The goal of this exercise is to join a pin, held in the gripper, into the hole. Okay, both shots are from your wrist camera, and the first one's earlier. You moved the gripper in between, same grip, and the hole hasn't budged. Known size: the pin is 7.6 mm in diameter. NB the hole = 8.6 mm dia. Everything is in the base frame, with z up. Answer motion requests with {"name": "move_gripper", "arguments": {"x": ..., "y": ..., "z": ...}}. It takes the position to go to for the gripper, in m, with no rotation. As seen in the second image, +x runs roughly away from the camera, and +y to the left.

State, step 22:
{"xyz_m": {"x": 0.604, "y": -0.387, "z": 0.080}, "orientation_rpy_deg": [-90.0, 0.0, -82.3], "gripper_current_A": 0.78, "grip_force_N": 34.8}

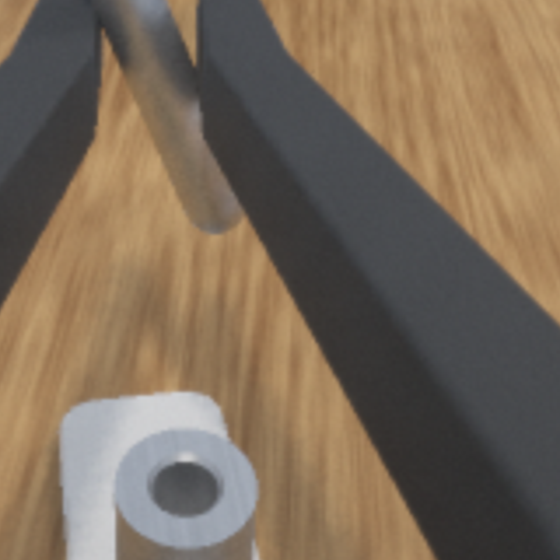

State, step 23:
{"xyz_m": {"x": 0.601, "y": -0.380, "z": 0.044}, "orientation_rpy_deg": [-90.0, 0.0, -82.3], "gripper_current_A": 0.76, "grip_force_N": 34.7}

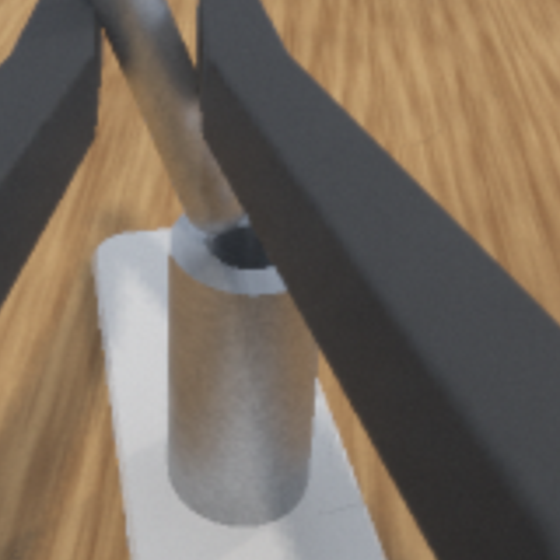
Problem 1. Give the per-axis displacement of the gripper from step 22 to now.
{"x": -0.003, "y": 0.007, "z": -0.036}
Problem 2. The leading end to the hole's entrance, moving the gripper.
{"name": "move_gripper", "arguments": {"x": 0.601, "y": -0.383, "z": 0.042}}
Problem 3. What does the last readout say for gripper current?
0.76 A
